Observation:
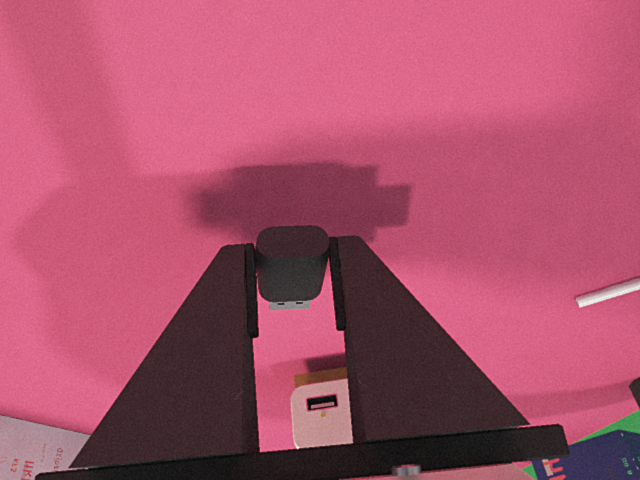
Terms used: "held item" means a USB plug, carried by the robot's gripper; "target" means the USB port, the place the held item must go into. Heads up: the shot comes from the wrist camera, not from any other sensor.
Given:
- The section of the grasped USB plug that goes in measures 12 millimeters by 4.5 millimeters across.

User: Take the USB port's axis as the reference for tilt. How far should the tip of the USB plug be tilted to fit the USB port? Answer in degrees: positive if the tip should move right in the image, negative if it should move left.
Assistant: +7°
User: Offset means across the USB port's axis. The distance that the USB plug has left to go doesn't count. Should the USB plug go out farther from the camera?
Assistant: No
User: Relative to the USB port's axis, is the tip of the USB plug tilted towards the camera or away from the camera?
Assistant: away
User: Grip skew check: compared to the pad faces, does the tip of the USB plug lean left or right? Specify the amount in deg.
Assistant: 4° left
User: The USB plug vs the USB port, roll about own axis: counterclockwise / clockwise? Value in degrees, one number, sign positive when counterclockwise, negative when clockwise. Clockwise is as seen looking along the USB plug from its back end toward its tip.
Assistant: -2
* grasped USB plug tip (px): (289, 302)
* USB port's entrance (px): (322, 402)
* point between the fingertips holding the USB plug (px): (291, 243)
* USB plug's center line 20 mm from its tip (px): (290, 276)
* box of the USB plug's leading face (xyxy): [268, 294, 310, 311]
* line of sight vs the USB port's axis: 20°
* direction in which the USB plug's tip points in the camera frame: [-0.08, 0.45, 0.89]
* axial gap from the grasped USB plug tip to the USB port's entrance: 77 mm
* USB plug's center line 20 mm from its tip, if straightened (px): (276, 265)
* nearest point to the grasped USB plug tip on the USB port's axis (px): (290, 314)
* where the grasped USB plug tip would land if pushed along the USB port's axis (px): (320, 392)
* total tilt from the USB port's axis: 15°
